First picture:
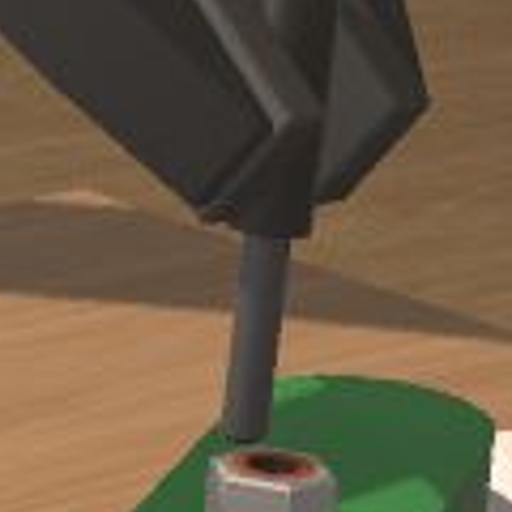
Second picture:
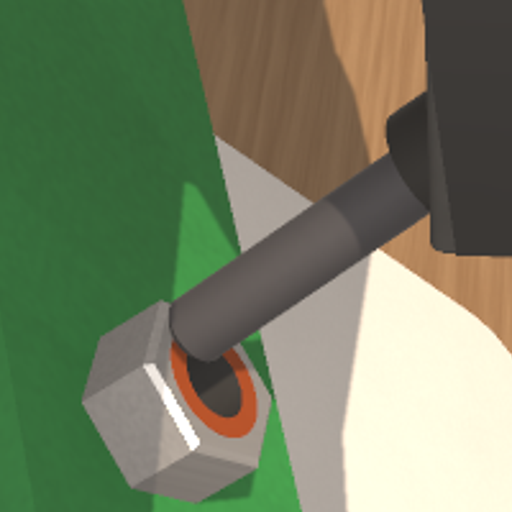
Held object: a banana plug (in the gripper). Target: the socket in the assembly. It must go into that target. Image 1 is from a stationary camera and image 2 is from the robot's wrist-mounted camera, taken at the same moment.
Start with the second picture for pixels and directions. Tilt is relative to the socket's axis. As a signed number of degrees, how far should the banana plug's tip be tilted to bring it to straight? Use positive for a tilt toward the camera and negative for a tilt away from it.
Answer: -2°
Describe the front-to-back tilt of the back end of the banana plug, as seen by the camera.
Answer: Leaning away from the camera
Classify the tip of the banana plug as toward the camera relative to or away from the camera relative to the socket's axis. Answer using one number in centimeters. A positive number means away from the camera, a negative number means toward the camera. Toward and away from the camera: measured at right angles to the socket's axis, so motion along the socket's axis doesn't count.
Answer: -0.19
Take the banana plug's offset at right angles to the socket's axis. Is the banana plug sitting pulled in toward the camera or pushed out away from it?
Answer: Pulled in toward the camera, 1.9 mm.
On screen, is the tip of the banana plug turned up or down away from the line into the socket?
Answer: down
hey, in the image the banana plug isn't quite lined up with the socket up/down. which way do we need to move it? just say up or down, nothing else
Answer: down
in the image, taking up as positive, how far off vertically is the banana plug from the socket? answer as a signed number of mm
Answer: +3.0 mm
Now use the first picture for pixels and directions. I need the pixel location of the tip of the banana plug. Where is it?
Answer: (242, 440)
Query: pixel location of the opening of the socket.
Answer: (273, 465)
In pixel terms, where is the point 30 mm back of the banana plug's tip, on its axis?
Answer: (286, 86)
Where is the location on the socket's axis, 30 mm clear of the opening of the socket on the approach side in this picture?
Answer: (309, 113)
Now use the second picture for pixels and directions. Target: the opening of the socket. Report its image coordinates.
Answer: (214, 380)
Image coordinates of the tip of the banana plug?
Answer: (186, 335)
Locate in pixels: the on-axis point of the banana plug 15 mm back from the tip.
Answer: (387, 197)
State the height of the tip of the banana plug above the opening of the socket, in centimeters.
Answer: 0.12 cm
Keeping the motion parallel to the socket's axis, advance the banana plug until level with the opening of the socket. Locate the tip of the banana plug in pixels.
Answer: (171, 344)
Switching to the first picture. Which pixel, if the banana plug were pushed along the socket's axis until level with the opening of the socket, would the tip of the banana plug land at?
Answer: (241, 453)
